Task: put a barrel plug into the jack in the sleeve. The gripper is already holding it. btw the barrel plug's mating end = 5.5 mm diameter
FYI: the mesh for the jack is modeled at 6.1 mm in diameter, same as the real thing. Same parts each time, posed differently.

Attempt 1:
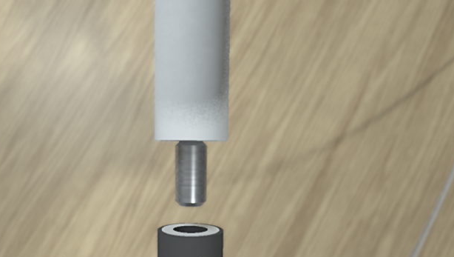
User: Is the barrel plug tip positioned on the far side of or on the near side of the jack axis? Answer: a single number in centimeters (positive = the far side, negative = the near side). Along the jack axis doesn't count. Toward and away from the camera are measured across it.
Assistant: 0.0
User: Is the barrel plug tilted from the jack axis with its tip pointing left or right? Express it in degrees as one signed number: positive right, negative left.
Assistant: 0
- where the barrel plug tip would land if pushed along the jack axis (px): [190, 229]

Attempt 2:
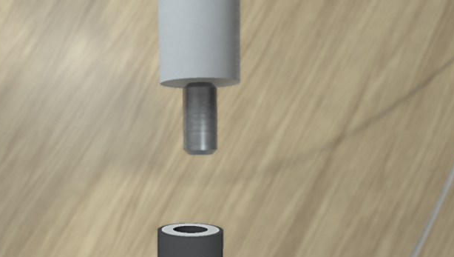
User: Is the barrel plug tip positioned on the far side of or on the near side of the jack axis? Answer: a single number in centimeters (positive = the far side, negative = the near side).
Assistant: -0.4
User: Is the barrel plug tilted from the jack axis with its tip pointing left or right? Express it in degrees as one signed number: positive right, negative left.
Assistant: 1
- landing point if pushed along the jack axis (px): [199, 235]

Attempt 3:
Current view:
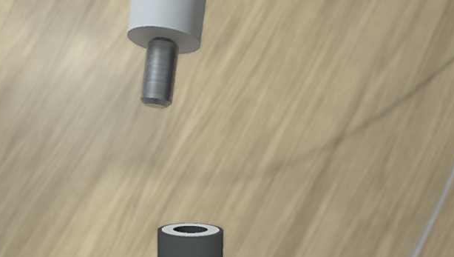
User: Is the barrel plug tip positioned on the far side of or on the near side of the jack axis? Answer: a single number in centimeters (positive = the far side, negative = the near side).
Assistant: 0.1
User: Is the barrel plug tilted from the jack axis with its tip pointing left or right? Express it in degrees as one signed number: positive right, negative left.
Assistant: -7
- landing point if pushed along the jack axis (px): [155, 228]

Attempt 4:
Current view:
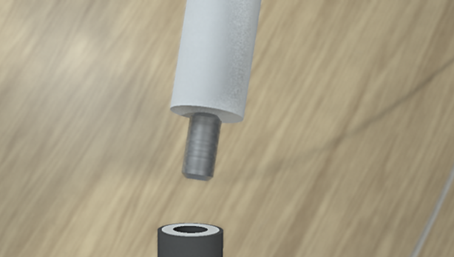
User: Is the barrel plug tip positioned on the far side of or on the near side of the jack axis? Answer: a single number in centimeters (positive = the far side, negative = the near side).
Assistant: -0.1
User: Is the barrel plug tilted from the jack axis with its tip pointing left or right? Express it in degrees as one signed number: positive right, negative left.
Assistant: -8
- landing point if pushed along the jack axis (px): [195, 231]

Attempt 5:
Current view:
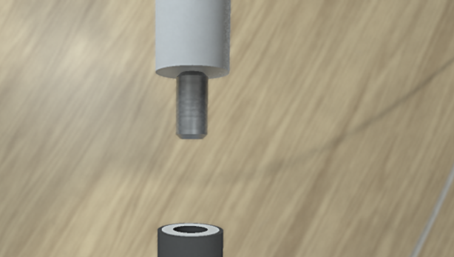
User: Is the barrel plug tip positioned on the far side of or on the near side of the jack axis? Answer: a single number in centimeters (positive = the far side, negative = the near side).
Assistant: 0.0
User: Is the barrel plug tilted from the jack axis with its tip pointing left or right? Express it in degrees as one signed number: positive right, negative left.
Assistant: 0
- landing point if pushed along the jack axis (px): [190, 229]

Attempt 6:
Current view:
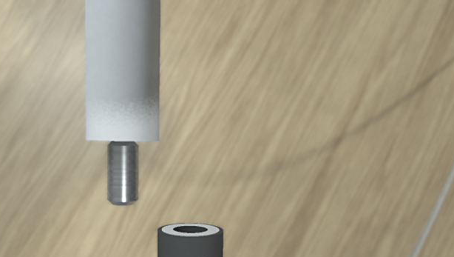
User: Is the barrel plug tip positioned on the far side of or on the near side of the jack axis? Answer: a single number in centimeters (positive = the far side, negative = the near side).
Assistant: 0.2
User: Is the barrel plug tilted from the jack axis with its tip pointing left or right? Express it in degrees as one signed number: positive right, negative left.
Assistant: -1
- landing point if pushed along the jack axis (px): [123, 227]

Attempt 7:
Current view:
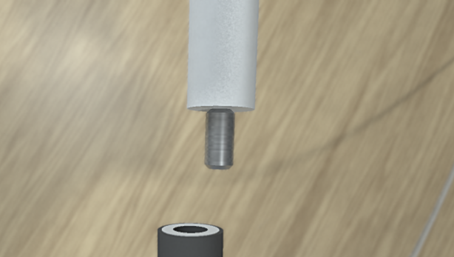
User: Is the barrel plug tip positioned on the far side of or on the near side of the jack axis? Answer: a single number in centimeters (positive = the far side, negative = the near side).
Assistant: 0.6
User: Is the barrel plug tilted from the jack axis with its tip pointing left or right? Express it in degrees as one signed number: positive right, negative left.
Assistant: -1
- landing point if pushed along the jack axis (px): [217, 222]

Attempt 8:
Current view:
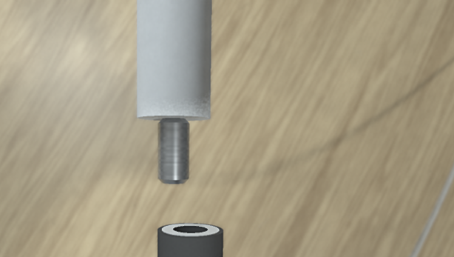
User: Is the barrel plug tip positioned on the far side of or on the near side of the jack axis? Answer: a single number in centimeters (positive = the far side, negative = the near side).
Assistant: 0.0
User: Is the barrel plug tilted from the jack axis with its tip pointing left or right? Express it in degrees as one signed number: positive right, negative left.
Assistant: 0
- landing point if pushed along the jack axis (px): [173, 228]
